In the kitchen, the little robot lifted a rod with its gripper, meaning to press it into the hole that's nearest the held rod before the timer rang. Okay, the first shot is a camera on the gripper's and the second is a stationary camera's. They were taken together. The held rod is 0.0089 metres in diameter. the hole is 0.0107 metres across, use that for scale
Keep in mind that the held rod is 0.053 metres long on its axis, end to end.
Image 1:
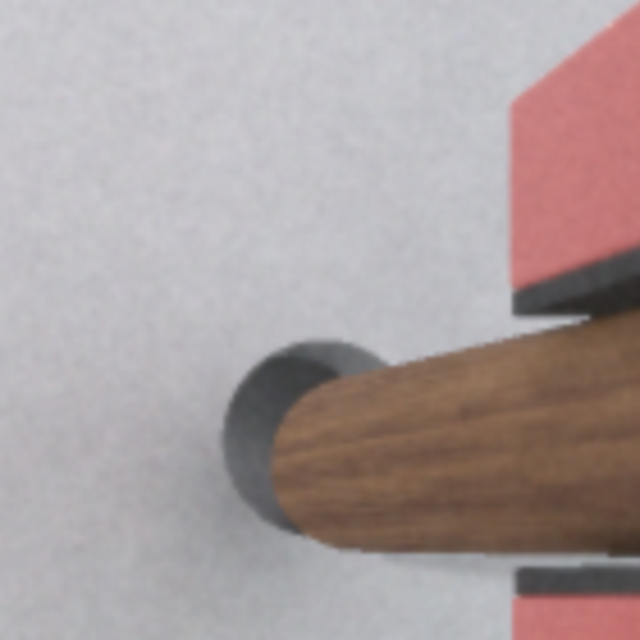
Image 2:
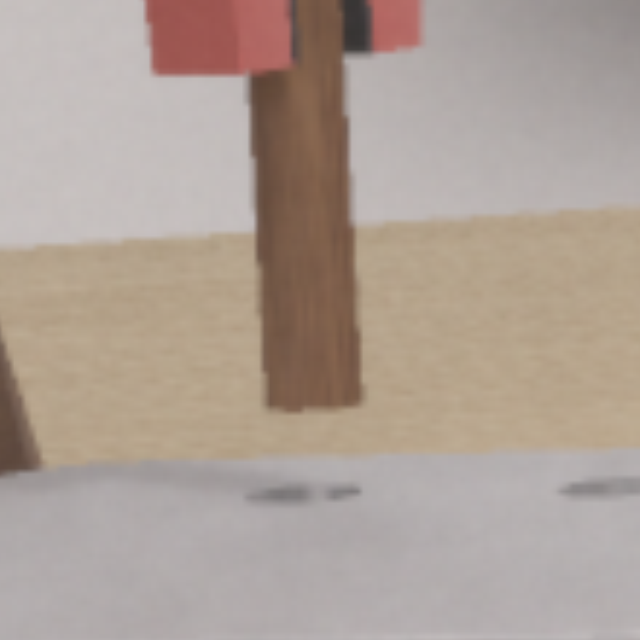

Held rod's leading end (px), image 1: [359, 463]
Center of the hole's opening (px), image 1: [321, 438]
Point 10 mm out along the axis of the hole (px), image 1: [381, 424]
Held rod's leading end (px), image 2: [314, 405]
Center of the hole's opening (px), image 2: [302, 494]
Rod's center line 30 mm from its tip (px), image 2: [296, 75]
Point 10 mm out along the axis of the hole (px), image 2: [295, 384]
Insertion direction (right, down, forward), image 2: [0.07, 1.00, 0.02]
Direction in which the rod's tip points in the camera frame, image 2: [0.05, 1.00, -0.01]
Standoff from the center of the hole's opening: 7.8 mm
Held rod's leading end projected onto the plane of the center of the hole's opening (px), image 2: [320, 491]
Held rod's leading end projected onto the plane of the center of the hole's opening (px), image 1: [313, 472]
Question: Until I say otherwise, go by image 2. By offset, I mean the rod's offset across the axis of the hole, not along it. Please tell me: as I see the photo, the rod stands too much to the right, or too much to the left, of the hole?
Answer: Too much to the right
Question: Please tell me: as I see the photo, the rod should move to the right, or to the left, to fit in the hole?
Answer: To the left
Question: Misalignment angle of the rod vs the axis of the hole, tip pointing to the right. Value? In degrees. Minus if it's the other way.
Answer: -1
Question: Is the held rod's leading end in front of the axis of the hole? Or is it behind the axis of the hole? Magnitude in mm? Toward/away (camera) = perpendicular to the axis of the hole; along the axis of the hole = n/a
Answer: Behind, 1.0 mm
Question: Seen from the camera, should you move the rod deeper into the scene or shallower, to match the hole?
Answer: Shallower
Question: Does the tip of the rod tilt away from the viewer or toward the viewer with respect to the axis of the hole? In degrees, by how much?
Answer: Toward, 1 degree
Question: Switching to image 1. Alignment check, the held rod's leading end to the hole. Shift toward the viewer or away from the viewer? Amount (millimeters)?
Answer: Away, 0.8 mm
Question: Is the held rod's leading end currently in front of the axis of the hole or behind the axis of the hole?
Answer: In front
